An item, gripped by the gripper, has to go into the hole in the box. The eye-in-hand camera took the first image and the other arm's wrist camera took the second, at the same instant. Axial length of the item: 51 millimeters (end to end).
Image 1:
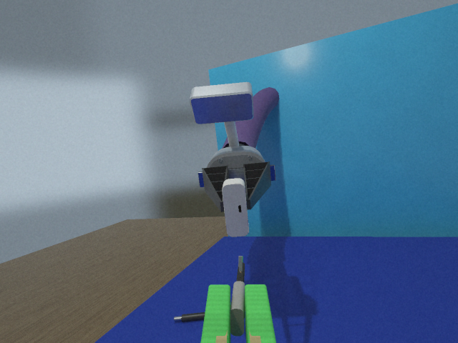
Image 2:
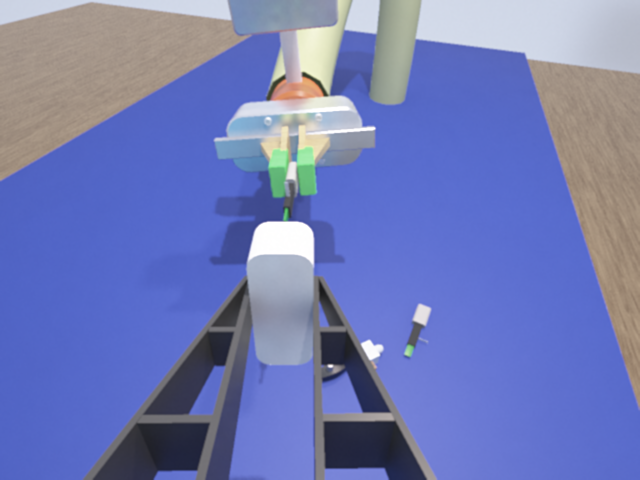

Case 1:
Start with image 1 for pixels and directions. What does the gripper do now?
Tilt the item's tail end 3 degrees right and 5 degrees away from the camera, pivoting on its tip. Roll it 5 degrees counterclockwise, as seen from its tail end. Shift the item 1.0 mm left and 11.5 mm towards the camera. Then guide it straight in.
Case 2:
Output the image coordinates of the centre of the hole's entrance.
[239, 208]
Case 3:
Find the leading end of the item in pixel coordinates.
[242, 260]
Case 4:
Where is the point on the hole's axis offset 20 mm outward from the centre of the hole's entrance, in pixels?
[239, 219]
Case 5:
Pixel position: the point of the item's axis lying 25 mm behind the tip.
[240, 284]
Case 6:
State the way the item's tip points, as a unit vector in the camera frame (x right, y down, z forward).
[0.09, -0.13, 0.99]
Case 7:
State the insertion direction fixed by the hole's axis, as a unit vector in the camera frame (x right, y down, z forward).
[0.04, -0.22, 0.98]
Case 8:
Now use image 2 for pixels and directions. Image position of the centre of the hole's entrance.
[275, 276]
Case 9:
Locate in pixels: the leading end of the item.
[285, 224]
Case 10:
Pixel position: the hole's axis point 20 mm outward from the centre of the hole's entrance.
[279, 241]
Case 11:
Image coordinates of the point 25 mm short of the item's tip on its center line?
[290, 195]
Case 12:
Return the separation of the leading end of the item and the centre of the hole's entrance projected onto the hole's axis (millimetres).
51.4
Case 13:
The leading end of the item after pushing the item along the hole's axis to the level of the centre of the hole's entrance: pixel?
[276, 303]
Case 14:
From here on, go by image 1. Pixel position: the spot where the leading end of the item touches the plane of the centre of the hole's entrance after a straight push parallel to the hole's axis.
[241, 223]
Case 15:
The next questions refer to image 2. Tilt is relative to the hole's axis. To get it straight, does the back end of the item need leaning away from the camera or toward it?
Away from the camera
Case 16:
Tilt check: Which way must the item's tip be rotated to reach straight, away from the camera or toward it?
The tip must be rotated 6° toward the camera.
